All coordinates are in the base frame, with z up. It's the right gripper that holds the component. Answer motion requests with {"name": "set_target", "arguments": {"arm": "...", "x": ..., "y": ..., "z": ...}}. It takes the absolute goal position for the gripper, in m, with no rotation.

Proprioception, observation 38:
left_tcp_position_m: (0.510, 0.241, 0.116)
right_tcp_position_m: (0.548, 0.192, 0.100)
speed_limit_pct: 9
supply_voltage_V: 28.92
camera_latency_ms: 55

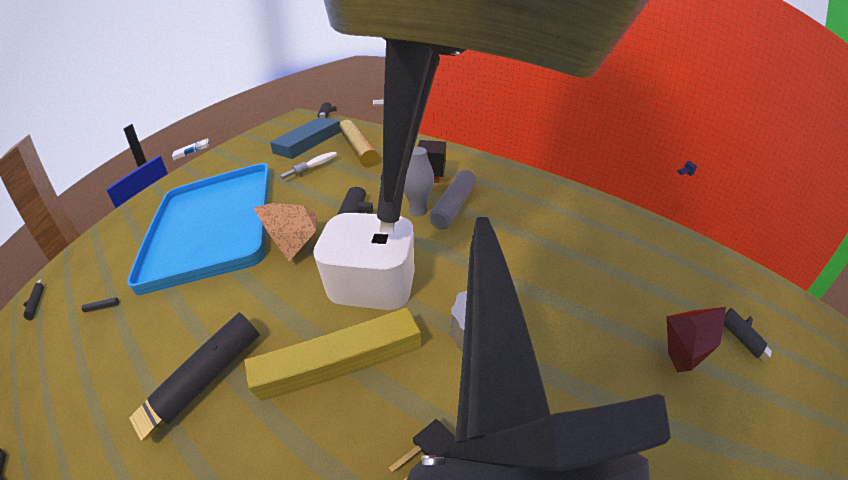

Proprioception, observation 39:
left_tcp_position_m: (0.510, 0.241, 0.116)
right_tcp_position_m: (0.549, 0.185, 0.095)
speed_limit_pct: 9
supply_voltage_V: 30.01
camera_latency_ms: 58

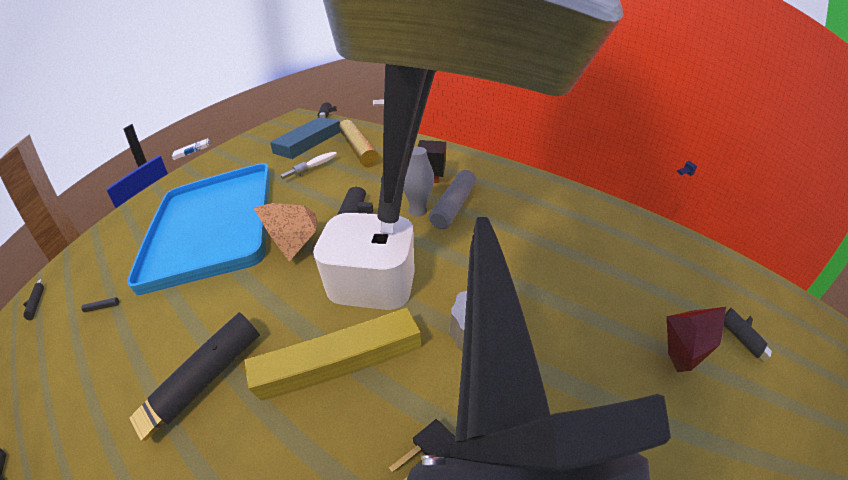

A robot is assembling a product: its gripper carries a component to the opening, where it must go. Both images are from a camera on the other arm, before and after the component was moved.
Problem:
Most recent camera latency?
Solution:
58 ms
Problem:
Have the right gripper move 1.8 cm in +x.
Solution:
{"name": "set_target", "arguments": {"arm": "right", "x": 0.567, "y": 0.185, "z": 0.095}}
